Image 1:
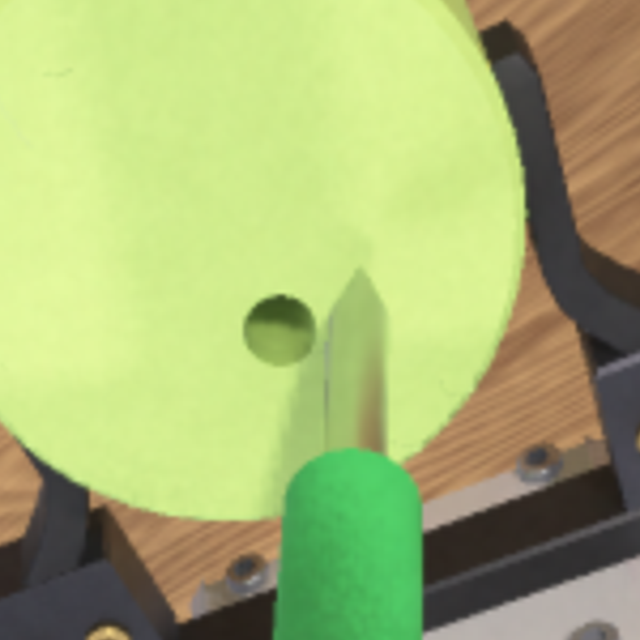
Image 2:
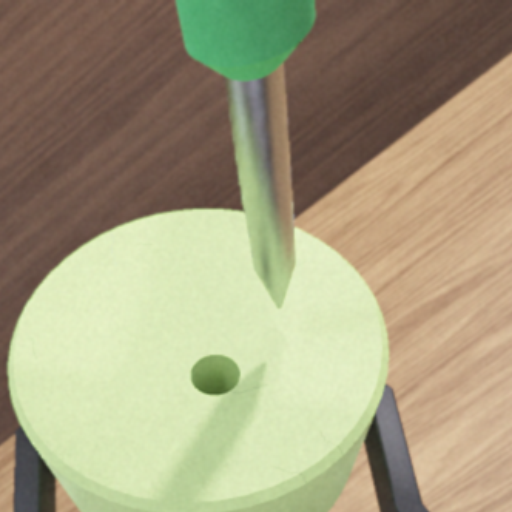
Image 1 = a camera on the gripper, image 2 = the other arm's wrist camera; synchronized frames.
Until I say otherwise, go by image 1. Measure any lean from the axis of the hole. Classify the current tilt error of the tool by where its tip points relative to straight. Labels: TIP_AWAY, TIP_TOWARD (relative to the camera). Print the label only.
TIP_TOWARD
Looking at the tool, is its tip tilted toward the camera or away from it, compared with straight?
toward
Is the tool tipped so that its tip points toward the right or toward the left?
Its tip points toward the right.
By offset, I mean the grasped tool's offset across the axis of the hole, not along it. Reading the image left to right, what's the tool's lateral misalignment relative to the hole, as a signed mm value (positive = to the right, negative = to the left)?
+6.4 mm
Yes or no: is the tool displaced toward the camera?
Yes
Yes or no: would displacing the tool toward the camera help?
No
